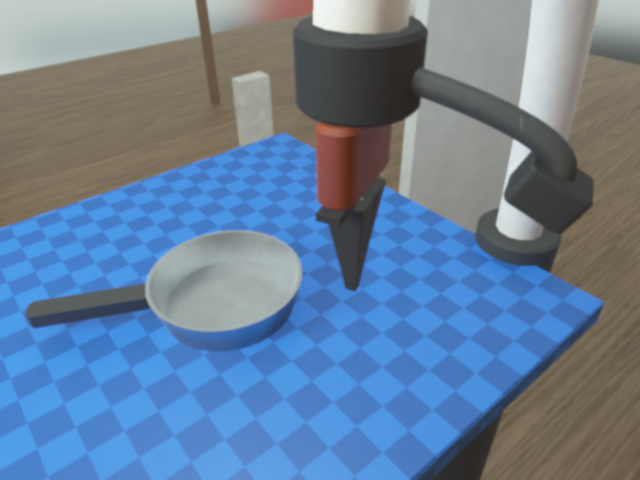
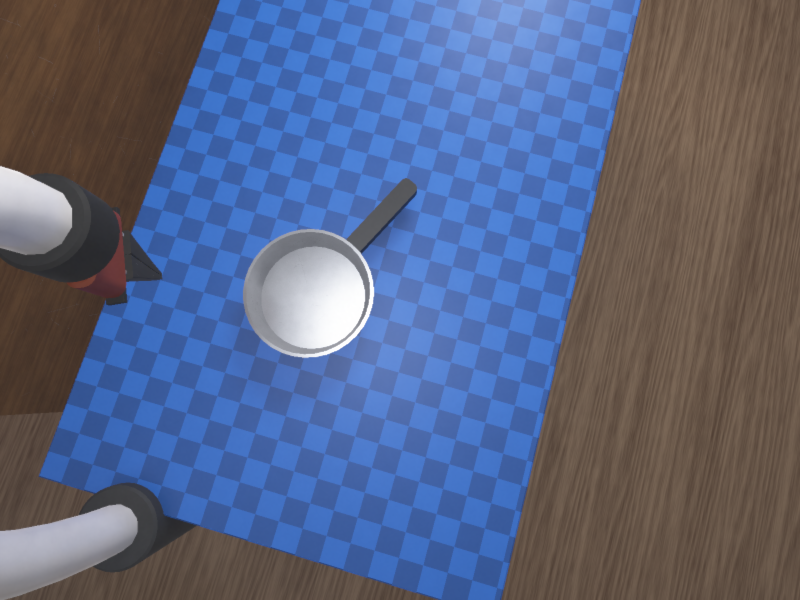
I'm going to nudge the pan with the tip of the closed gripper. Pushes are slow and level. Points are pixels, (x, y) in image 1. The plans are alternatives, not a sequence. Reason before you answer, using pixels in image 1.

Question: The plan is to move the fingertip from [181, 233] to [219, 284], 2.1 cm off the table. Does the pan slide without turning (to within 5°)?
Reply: Center of mass: [219, 294]
Looking along the push, its line passes 0.2 cm left of the center of mass.
That leaves almost no lever to turn it.
Answer: Yes.

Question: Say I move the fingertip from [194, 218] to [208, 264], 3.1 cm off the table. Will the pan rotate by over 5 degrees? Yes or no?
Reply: Center of mass: [219, 294]
Looking along the push, its line passes 0.4 cm right of the center of mass.
That leaves almost no lever to turn it.
Answer: No
